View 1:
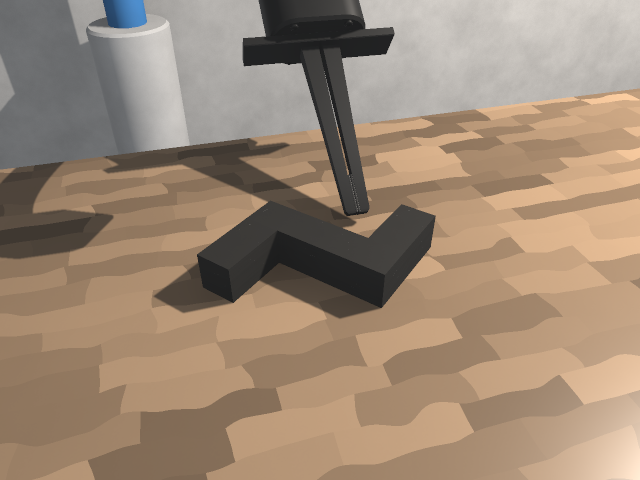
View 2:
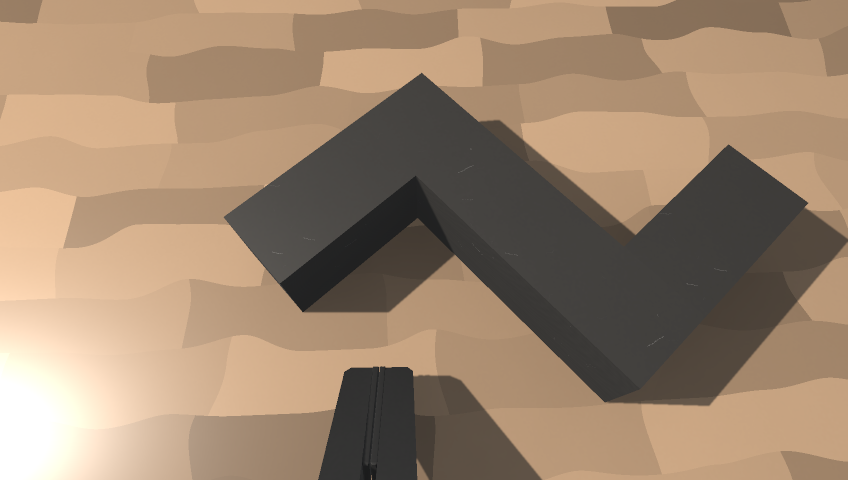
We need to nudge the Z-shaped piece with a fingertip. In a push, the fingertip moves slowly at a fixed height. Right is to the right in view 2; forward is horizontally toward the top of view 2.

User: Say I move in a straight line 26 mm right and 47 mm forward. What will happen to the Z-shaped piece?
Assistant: It slides, and turns clockwise by about 15° (seen from above).
